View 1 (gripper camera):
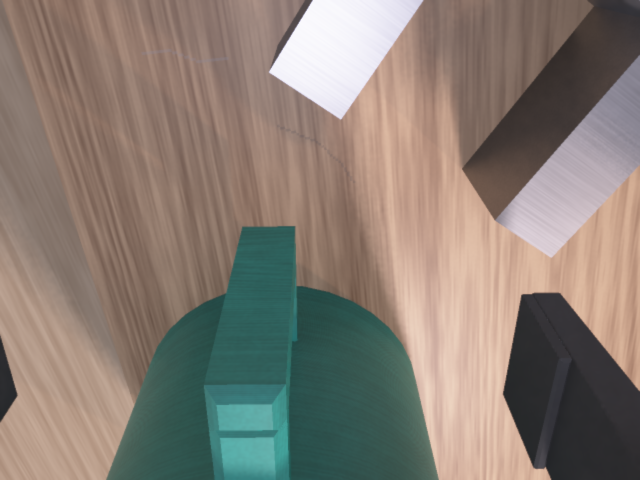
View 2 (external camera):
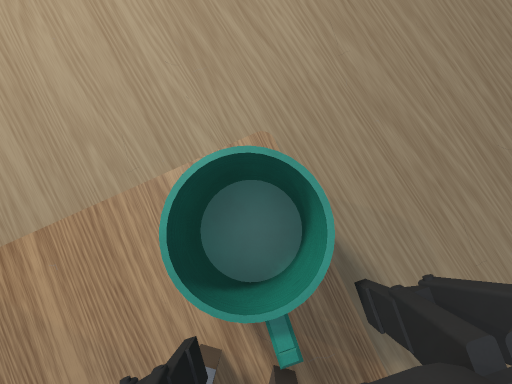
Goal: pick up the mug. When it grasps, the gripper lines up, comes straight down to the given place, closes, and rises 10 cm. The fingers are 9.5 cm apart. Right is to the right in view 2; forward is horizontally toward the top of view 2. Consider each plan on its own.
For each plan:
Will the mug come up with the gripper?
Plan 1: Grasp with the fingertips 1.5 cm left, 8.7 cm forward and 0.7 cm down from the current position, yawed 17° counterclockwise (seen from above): No
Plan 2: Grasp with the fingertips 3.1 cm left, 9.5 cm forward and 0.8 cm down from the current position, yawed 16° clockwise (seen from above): No
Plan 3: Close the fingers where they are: Yes
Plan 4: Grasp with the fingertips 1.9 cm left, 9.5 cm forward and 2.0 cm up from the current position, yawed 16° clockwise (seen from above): No
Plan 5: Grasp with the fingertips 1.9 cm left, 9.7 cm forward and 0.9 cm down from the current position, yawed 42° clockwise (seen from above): No
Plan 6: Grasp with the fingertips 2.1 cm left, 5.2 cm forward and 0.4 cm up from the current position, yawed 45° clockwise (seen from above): Yes
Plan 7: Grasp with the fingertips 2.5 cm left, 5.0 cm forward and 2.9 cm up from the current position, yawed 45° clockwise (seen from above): Yes
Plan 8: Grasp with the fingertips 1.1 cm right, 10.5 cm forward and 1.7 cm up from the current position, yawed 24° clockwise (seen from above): No
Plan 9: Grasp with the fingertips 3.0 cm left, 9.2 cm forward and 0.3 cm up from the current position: No
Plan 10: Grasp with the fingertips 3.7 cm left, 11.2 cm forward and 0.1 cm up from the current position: No
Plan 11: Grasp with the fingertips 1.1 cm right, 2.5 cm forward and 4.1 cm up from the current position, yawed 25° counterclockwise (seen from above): No
